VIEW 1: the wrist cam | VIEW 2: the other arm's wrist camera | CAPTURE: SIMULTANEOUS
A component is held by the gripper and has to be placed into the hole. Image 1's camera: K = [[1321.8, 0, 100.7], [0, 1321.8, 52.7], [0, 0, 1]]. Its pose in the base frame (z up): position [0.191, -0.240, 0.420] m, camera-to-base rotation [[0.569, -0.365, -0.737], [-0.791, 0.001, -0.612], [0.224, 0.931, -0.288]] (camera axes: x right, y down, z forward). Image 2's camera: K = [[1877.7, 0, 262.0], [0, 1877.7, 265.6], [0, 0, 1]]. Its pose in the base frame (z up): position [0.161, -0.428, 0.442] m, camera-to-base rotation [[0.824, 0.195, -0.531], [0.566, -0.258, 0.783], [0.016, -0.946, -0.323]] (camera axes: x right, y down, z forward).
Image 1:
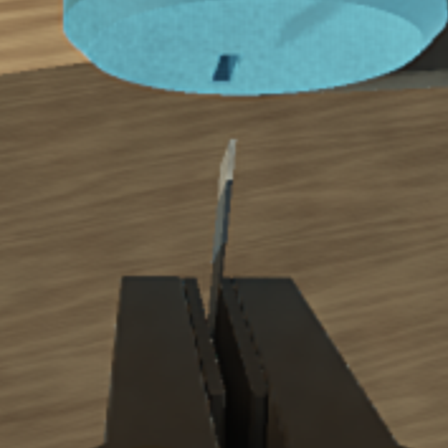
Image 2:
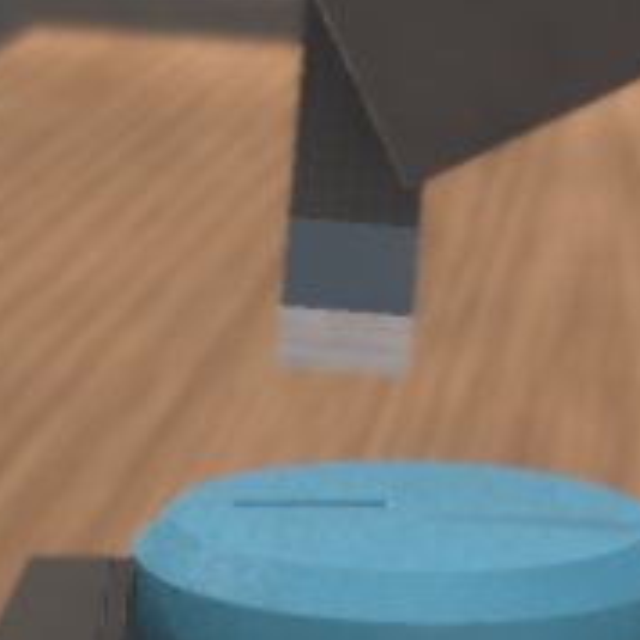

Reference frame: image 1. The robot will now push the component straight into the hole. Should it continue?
No. Tilt the component's tail end 6° right and 5° away from the camera, pivoting on its leading end. Move the component 2 mm away from the camera. Then push it straight in.
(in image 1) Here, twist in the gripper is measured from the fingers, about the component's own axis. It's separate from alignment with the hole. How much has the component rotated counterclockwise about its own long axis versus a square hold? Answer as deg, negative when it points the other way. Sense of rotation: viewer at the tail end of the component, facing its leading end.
0
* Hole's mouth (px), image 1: [225, 69]
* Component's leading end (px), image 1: [228, 152]
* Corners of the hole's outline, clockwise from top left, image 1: [222, 55], [240, 55], [229, 83], [212, 83]
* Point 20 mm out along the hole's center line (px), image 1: [230, 269]
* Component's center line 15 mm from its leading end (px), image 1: [214, 306]
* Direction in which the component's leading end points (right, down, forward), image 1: [0.12, -0.92, 0.36]
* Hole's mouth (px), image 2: [311, 503]
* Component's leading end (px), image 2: [341, 371]
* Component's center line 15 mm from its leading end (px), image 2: [360, 148]
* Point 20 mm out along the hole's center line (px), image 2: [313, 206]
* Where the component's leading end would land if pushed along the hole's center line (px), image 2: [340, 502]
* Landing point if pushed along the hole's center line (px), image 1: [226, 64]
